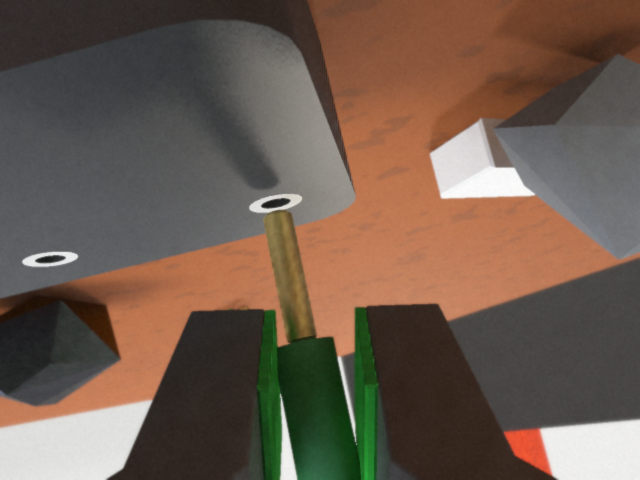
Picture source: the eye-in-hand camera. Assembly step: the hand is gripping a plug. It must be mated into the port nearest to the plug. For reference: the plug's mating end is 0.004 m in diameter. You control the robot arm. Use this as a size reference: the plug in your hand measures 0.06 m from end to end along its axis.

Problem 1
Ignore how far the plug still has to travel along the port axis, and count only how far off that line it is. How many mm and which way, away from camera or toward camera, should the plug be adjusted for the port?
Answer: 3.6 mm away from the camera.
